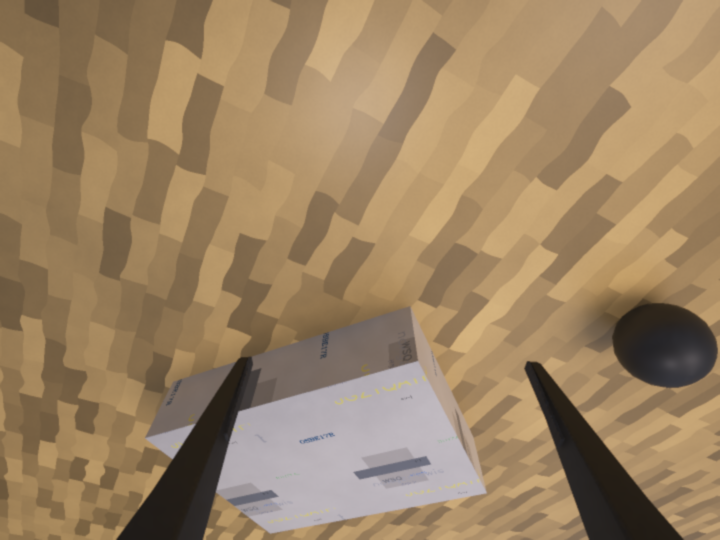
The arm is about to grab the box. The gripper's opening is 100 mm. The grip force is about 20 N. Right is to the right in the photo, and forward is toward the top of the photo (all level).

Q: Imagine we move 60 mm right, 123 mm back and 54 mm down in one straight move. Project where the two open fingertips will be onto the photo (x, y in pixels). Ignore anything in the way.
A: [392, 426] and [544, 428]

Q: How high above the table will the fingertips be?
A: 4 mm

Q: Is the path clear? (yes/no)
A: no
